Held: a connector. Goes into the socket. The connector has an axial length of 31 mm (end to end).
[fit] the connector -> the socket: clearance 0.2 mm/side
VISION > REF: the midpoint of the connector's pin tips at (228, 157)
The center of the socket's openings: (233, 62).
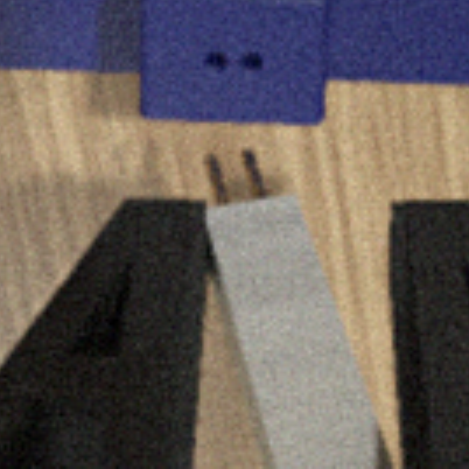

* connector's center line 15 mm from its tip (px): (281, 325)
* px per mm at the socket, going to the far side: 11.9
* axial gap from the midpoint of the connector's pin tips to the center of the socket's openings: 6.8 mm
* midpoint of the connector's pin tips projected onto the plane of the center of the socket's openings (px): (232, 96)

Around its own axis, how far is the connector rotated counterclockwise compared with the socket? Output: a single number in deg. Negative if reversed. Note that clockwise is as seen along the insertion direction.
2

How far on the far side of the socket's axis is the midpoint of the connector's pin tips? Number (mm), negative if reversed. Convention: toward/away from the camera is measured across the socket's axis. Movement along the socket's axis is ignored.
2.9

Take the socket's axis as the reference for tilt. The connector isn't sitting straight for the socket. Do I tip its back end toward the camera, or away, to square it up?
Toward

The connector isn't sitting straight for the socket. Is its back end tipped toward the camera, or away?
Away

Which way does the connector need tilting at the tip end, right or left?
Right

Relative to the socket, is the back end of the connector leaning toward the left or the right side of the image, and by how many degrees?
Toward the right side, 15 degrees
